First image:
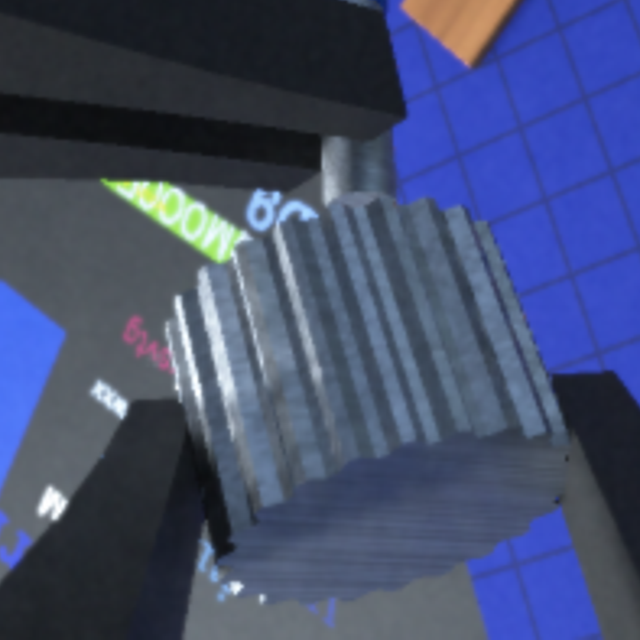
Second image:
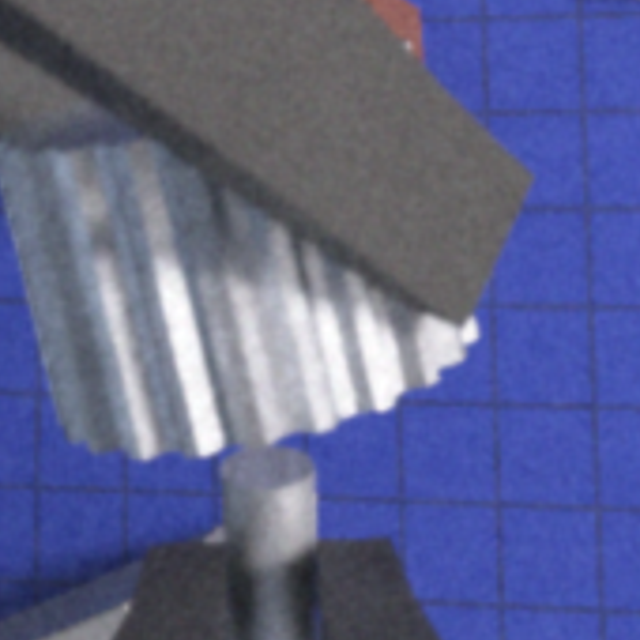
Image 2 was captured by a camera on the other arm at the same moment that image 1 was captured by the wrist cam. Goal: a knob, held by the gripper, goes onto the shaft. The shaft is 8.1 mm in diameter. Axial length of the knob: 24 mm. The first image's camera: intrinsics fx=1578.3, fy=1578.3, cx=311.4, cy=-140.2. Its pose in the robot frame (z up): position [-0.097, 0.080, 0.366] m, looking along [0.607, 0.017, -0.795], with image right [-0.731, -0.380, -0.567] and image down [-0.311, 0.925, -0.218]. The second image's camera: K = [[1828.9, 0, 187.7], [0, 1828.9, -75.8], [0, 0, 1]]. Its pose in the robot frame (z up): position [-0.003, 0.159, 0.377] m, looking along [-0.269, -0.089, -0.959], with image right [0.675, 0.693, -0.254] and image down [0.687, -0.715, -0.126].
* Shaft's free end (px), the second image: (267,467)
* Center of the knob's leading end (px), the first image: (334,295)
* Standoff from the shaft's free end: 11 mm

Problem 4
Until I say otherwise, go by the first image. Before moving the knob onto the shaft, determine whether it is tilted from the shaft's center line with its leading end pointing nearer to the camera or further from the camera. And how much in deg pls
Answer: Further, 4°

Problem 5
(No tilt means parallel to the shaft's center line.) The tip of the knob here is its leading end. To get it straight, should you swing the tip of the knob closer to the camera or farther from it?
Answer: closer
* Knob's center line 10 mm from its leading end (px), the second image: (239,254)
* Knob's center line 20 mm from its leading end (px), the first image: (390,481)
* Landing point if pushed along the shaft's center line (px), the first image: (329,199)
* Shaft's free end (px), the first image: (361,209)

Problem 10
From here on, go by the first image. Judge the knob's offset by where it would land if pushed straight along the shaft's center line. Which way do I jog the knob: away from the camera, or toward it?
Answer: away

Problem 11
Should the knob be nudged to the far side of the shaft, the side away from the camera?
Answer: Yes
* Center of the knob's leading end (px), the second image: (267,370)
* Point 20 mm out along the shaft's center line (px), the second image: (259,248)

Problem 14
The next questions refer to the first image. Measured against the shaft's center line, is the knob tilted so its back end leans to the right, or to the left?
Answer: Right

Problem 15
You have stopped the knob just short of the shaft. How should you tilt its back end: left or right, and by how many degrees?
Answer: Left, 12°
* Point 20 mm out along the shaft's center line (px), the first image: (374,389)
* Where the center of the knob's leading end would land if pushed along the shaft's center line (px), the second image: (271,491)

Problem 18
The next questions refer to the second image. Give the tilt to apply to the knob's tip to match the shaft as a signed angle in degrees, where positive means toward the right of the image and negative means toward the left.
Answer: -11°

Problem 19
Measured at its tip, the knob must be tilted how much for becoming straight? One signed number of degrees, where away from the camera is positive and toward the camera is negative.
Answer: +7°

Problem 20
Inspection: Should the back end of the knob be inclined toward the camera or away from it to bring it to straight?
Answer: The back end should be inclined 7° toward the camera.
